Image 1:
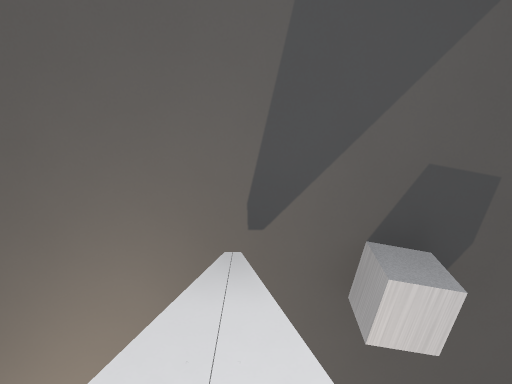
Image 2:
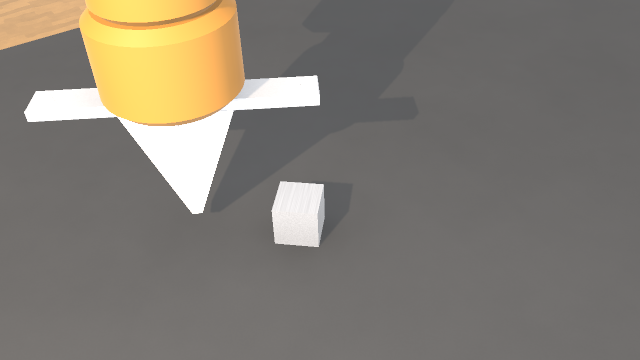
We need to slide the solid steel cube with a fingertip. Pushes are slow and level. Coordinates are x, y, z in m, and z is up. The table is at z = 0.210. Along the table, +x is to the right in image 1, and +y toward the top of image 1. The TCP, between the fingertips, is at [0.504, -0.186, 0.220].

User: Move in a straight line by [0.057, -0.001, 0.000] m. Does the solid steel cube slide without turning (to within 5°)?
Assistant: No.
